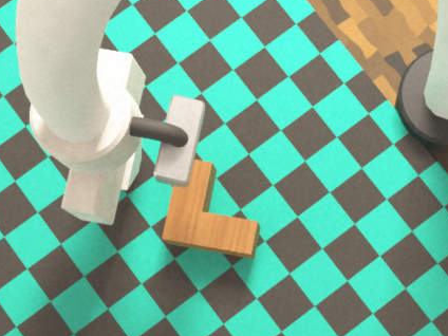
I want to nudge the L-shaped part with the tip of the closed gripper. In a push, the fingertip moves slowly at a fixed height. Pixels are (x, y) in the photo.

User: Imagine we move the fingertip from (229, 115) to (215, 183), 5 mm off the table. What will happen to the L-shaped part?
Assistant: It slides along with almost no turn.

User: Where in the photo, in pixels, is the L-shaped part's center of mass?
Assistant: (205, 216)

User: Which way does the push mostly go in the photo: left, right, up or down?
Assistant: down
